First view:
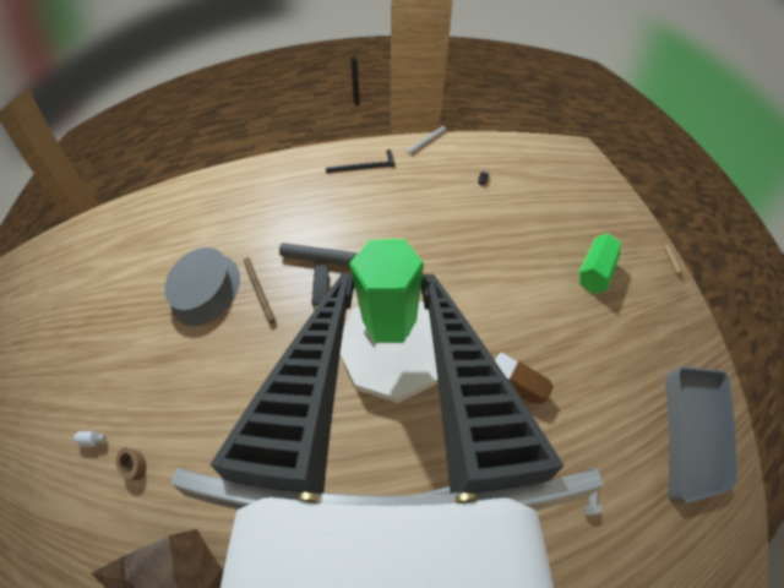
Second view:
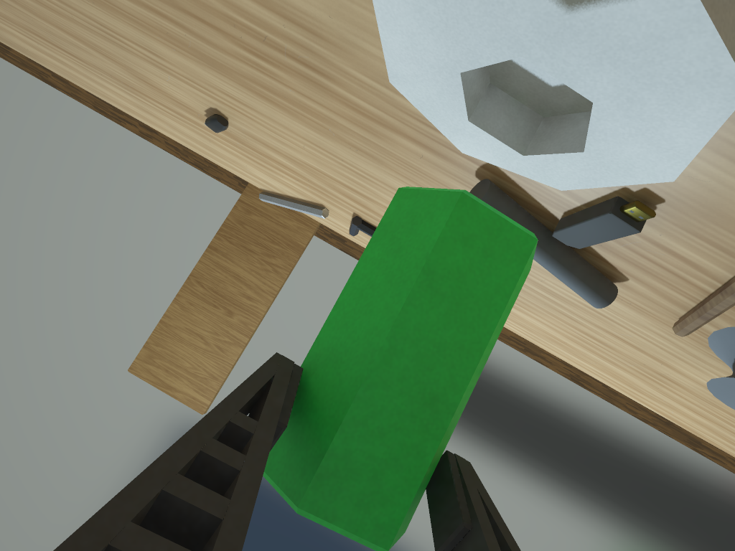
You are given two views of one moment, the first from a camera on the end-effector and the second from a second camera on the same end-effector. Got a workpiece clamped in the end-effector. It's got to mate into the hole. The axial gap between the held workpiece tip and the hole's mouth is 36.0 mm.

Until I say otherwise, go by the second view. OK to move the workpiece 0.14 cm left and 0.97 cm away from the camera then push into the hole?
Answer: Not yet. Turn the workpiece 5° counterclockwise, as seen from its back end. Then make that move, and slide it straight in.
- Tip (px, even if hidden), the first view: (389, 322)
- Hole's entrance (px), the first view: (387, 331)
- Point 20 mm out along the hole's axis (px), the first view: (387, 319)
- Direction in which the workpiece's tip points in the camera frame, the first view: [0.01, 0.51, 0.86]
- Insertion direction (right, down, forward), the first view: [-0.01, 0.51, 0.86]
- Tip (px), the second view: (468, 225)
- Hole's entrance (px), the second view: (522, 113)
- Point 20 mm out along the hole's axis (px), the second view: (486, 179)
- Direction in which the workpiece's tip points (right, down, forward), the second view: [0.47, -0.87, 0.17]
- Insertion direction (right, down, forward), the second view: [0.49, -0.85, 0.17]
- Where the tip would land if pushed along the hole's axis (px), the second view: (541, 92)
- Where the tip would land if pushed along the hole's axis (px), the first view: (389, 343)
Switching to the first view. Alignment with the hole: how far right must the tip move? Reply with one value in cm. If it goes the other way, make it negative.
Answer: -0.14
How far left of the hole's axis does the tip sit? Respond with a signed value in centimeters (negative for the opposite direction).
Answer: -0.14
